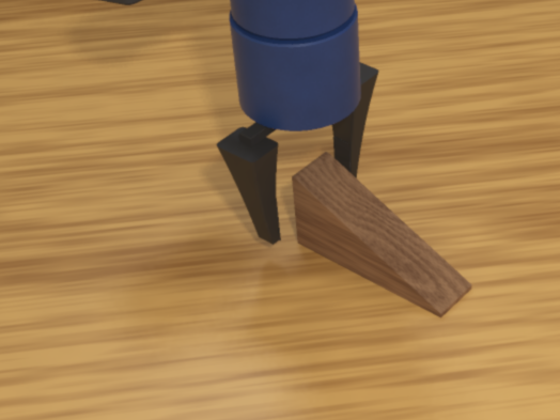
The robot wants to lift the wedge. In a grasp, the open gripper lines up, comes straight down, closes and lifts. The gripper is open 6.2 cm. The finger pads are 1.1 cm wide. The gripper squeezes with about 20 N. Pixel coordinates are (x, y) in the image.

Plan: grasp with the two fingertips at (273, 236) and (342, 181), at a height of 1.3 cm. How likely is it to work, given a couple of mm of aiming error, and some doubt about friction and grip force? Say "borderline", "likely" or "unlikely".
borderline
